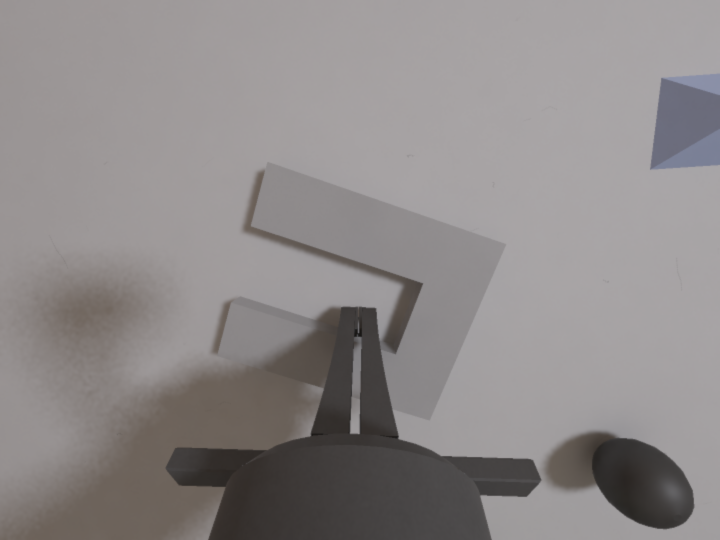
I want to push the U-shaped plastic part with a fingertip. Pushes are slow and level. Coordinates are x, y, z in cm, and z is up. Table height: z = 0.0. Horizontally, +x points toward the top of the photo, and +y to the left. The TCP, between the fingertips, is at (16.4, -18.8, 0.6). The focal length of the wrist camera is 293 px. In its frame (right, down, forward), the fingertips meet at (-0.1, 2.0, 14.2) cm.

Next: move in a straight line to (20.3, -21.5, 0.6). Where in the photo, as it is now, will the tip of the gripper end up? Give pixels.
(416, 229)

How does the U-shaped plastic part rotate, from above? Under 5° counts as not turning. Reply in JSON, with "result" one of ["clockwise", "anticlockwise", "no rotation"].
{"result": "no rotation"}
